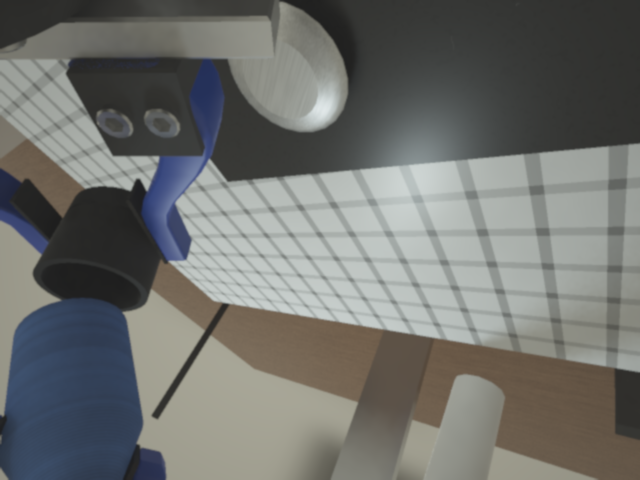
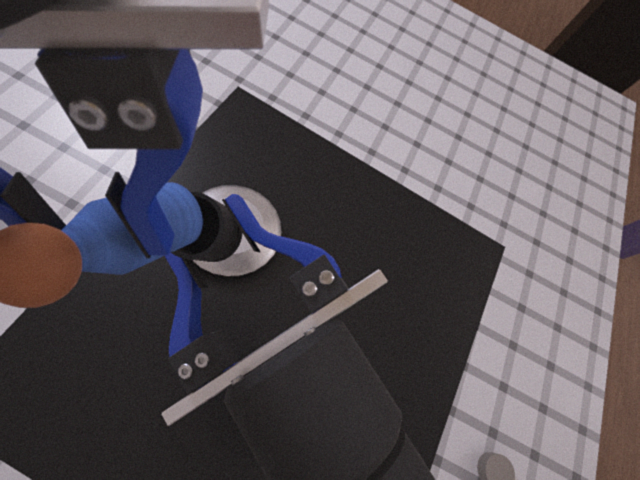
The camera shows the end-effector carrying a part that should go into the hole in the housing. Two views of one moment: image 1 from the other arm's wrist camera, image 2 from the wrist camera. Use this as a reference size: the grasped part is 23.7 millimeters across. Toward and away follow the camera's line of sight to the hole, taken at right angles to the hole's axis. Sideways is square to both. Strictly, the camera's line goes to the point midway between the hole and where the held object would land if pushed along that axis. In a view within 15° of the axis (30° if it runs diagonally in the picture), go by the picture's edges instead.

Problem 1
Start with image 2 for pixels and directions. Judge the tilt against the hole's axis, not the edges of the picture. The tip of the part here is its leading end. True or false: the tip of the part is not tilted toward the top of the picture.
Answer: False
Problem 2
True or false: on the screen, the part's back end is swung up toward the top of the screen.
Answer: False
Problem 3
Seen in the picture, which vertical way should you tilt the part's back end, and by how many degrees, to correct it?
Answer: Up, 29°
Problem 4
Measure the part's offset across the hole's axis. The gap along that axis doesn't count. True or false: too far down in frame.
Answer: False
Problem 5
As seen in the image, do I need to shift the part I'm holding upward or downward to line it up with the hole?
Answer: downward
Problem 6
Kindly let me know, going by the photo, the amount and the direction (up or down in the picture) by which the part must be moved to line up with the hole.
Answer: Down, 2.3 mm
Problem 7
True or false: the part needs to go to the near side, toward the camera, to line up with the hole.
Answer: True
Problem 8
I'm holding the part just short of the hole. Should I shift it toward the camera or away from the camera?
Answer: I should shift it toward the camera.
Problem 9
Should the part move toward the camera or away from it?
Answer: toward
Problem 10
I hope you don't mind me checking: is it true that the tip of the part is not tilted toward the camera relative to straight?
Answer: No
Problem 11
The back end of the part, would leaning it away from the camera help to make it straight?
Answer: No
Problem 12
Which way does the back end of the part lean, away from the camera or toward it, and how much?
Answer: Away from the camera, 9 degrees.
